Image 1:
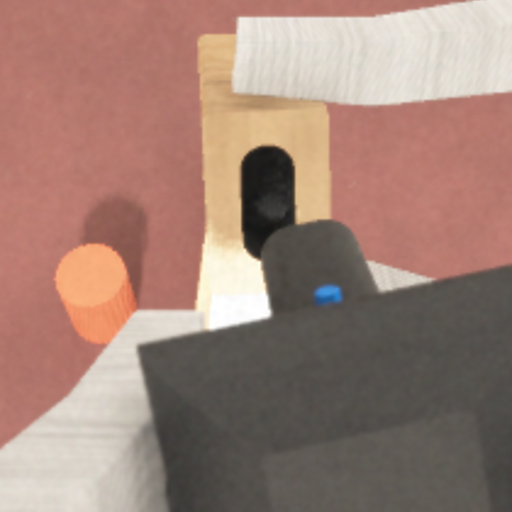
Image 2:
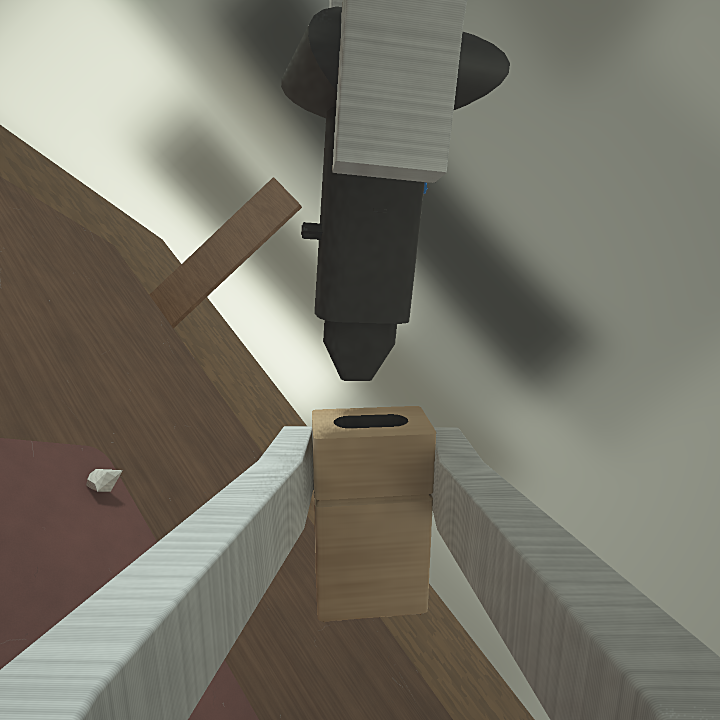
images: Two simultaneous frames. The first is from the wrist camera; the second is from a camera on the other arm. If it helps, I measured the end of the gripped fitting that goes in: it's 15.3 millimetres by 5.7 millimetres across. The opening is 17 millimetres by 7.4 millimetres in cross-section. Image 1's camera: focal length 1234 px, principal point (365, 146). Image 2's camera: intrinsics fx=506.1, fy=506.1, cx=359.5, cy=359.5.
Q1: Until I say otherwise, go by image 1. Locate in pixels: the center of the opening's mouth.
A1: (268, 204)

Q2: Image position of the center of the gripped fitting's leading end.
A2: (307, 261)

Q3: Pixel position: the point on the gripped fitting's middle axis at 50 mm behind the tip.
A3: (360, 441)

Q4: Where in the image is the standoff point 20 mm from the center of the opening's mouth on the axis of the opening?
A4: (279, 263)

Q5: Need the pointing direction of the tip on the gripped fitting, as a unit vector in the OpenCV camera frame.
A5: [-0.14, -0.23, 0.96]

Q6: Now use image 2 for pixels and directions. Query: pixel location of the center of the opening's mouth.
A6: (371, 421)

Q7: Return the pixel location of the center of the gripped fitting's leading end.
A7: (356, 379)

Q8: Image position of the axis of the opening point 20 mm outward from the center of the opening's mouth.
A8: (371, 334)

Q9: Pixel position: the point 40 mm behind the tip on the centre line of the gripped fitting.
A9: (373, 179)

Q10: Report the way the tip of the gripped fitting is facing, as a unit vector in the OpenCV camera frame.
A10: [-0.08, 0.96, 0.27]

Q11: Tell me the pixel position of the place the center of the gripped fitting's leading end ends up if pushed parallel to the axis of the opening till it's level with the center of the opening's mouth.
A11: (356, 429)

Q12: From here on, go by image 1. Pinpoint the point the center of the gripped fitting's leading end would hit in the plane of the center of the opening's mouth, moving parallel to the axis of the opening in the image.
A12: (299, 228)

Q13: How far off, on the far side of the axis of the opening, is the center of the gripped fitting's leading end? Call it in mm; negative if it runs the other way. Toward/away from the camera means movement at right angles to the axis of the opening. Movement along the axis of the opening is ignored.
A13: 4.4

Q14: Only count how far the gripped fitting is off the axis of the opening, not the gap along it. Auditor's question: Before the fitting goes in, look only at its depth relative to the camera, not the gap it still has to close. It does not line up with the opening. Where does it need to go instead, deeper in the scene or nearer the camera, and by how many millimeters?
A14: Nearer the camera, 4.4 mm

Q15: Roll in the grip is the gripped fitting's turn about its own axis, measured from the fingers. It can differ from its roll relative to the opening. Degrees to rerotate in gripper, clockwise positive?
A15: +9°

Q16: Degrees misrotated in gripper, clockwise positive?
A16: -9°

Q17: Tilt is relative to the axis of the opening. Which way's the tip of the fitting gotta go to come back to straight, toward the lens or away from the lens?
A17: Toward

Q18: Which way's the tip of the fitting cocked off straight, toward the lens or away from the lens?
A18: Away

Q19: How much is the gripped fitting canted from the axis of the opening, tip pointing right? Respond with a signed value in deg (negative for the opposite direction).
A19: -1

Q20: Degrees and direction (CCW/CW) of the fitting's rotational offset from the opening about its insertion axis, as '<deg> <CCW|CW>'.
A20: 9 CCW

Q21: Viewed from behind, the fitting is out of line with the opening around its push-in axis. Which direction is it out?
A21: Counterclockwise
